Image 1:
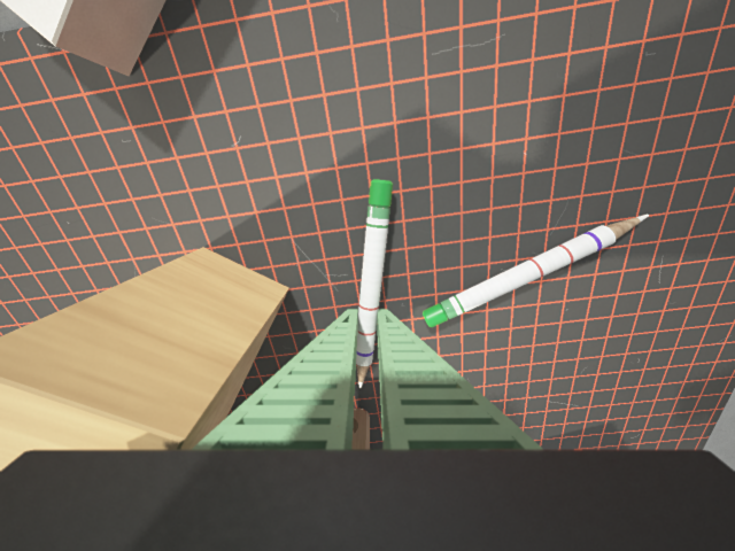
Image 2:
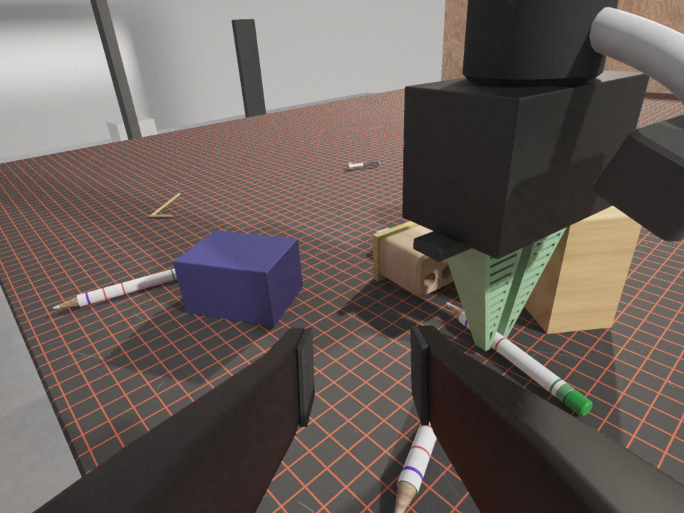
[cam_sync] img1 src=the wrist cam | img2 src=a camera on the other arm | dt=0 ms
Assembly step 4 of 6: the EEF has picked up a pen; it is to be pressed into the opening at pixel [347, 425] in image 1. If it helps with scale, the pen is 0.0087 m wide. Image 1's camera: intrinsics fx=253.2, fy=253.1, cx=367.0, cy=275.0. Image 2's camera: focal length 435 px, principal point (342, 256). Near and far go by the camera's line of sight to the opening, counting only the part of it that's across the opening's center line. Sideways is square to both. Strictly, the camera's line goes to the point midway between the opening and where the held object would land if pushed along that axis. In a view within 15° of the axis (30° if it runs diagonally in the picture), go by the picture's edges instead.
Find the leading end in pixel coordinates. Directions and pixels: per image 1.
(360, 387)
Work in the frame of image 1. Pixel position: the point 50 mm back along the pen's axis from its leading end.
(369, 297)
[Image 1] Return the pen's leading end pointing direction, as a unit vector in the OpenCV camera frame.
[-0.09, 0.94, 0.32]
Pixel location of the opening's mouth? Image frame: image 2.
(430, 279)
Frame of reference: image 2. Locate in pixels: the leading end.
(446, 302)
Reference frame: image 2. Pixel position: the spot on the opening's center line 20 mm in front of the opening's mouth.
(452, 292)
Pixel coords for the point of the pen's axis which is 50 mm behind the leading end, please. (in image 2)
(506, 348)
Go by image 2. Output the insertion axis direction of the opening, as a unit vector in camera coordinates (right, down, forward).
[-0.57, -0.36, 0.74]
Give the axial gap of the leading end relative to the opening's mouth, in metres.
0.0217 m
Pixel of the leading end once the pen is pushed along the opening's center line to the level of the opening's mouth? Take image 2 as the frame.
(422, 288)
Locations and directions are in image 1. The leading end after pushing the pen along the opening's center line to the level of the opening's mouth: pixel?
(360, 417)
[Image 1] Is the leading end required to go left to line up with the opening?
yes
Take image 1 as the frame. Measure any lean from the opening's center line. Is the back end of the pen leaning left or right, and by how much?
Right, 5°
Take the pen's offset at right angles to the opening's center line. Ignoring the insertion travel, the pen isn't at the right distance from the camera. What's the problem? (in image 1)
It's too far from the camera.
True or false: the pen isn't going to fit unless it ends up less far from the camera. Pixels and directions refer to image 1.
True
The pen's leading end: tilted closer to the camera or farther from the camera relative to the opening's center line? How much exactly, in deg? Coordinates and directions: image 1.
closer, 2°
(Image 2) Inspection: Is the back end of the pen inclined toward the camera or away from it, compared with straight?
The back end is inclined 2° toward the camera.
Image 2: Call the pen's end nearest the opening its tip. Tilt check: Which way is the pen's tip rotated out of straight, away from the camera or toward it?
The tip is rotated 2° away from the camera.
